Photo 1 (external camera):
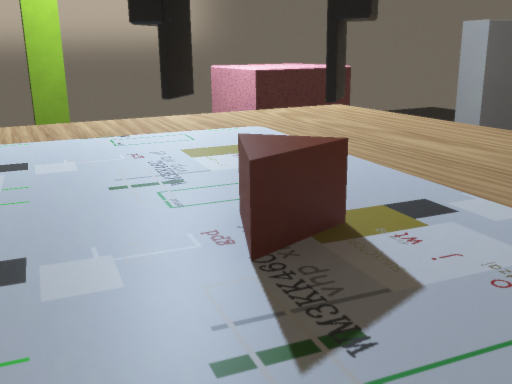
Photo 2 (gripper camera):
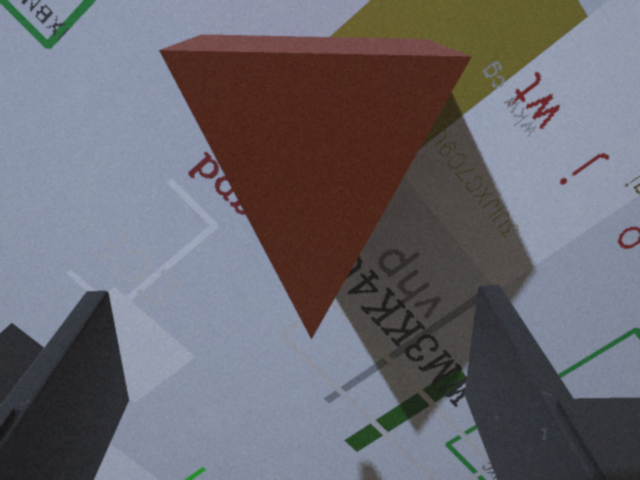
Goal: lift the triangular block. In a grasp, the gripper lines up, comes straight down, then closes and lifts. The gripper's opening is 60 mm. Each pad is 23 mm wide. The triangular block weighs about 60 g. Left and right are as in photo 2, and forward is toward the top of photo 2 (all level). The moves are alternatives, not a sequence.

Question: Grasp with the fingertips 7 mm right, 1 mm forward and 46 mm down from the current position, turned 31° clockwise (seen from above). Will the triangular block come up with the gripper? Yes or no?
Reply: No

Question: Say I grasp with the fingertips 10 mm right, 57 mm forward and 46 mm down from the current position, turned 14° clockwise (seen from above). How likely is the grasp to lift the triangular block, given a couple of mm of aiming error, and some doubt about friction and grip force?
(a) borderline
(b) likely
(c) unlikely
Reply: a

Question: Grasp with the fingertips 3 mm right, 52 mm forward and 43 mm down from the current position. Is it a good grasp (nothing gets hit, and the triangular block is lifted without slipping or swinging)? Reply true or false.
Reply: true

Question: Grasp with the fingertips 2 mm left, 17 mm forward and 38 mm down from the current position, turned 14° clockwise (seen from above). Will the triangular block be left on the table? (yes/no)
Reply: no

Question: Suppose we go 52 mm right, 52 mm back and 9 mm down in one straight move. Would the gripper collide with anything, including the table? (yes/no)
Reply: no

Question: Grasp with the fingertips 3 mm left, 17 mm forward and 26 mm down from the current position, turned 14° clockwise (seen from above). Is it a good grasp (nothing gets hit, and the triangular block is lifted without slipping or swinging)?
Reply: Yes.

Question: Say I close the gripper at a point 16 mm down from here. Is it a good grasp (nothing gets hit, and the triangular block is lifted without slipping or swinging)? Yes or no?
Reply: No

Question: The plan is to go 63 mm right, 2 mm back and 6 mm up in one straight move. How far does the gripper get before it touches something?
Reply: All the way

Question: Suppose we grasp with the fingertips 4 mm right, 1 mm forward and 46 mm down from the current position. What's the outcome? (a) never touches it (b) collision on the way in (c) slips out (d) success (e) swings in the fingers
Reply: d

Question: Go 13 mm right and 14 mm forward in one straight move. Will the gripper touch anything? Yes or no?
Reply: No

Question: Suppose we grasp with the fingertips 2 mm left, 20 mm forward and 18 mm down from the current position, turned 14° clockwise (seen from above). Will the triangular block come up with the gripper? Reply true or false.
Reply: false

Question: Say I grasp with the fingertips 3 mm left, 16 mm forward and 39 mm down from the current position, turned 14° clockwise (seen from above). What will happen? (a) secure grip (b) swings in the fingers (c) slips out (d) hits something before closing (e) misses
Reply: a

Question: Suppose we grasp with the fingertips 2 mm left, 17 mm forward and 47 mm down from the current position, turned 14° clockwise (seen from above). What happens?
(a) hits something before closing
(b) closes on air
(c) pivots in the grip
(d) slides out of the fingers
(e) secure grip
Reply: e
